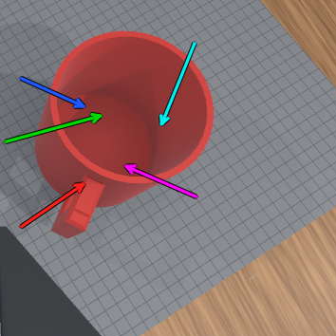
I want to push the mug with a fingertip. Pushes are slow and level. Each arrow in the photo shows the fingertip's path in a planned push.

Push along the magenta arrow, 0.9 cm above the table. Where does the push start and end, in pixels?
From [196, 196] to [126, 166]

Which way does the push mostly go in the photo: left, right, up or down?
left

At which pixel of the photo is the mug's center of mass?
[104, 139]

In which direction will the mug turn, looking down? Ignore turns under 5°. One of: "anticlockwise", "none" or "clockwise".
none
